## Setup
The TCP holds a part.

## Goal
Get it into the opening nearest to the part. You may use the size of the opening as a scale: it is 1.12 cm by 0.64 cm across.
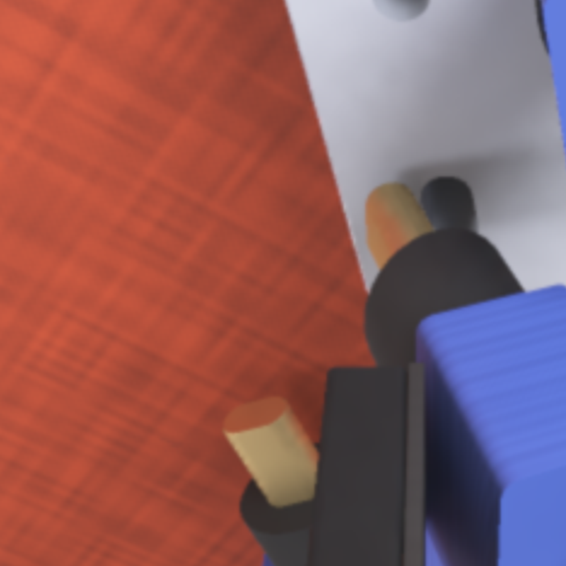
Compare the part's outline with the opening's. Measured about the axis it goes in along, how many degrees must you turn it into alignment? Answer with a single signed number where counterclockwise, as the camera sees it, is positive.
+10 degrees
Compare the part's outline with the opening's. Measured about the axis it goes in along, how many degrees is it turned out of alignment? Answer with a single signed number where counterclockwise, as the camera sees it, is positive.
-10 degrees
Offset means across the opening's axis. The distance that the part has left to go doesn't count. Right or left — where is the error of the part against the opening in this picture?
Left
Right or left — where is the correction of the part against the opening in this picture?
Right
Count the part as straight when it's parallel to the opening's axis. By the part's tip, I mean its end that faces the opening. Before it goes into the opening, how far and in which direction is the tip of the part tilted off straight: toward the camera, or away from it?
2° away from the camera
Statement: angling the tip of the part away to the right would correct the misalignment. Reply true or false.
true
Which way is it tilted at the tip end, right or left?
left
